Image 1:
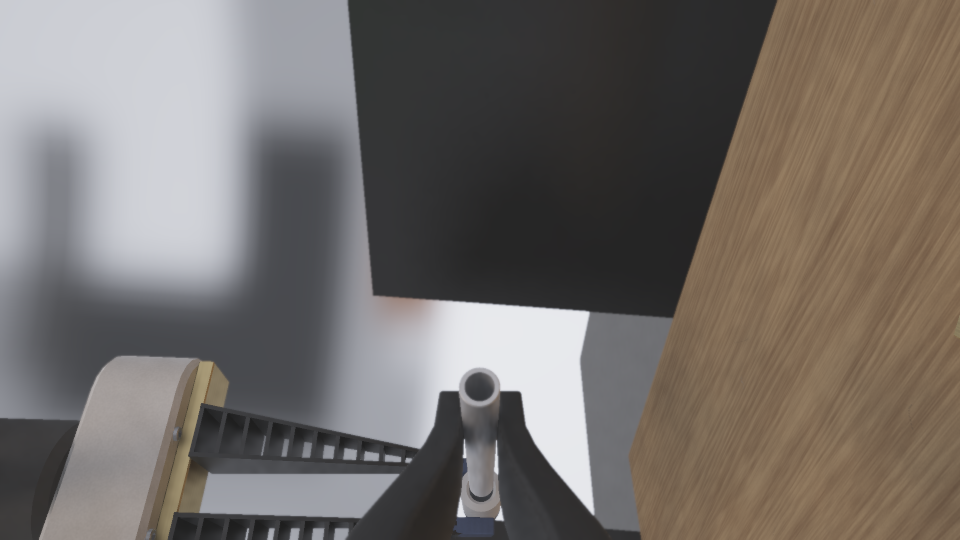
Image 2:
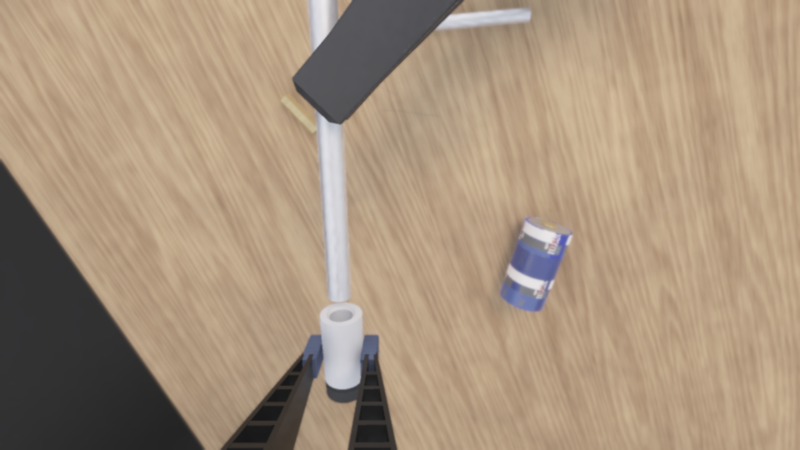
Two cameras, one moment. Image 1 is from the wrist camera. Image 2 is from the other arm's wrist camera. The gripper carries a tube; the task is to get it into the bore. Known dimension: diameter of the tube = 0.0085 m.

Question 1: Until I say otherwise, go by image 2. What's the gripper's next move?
It's lined up and straight, so push it straight in.
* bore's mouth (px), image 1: (481, 488)
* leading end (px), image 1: (481, 484)
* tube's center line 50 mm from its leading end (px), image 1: (480, 448)
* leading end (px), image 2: (339, 295)
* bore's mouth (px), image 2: (341, 313)
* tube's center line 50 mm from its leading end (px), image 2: (331, 159)
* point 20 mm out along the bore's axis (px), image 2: (338, 265)
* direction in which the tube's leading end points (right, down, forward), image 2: [0.00, 0.94, 0.34]
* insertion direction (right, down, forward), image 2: [0.00, 0.94, 0.35]
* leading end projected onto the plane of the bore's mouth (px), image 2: (340, 313)
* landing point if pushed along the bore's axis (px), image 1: (481, 488)
